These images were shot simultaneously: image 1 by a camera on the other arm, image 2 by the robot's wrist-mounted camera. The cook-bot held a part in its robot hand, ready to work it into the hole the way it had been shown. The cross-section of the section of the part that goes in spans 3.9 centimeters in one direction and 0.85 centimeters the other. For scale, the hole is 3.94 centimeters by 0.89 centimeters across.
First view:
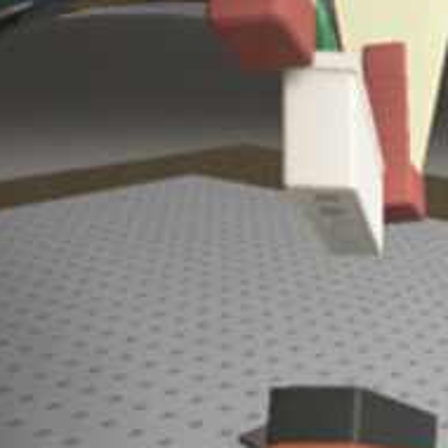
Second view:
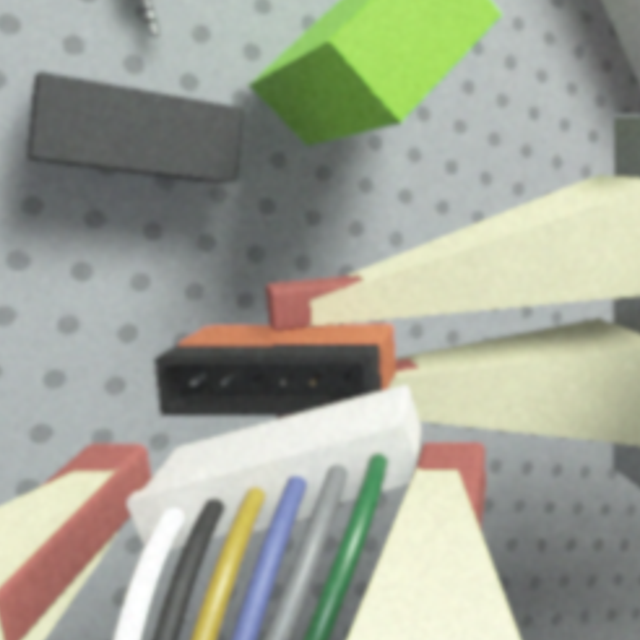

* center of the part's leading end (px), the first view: (342, 228)
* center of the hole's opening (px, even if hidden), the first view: (369, 403)
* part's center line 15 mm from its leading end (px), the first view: (341, 129)
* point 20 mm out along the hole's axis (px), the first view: (376, 284)
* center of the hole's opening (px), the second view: (264, 385)
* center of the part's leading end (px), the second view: (299, 439)
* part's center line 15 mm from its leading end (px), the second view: (278, 484)
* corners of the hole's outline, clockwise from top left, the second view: (163, 364), (363, 363), (365, 406), (167, 407)
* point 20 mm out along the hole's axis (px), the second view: (222, 426)
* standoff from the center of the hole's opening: 24.5 mm
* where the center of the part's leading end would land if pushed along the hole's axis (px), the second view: (338, 387)
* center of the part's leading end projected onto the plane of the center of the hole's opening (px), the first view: (330, 392)
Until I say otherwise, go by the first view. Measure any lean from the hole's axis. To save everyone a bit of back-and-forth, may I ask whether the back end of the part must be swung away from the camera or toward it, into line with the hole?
Away
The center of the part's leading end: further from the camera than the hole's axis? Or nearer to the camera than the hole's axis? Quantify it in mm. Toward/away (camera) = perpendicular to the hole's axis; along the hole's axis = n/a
nearer, 13.4 mm
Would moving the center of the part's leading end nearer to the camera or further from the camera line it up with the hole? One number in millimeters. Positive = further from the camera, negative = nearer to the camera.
13.4
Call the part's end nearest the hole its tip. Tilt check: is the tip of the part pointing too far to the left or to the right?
right
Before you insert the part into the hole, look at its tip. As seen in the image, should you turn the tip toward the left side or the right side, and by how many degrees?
The left side, 4 degrees
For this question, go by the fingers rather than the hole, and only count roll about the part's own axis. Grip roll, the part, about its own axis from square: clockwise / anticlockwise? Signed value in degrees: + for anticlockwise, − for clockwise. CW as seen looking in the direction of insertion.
13
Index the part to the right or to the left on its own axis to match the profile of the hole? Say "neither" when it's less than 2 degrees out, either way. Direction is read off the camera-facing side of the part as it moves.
left
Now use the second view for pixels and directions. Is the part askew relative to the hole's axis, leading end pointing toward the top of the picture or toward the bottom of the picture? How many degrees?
up, 2 degrees
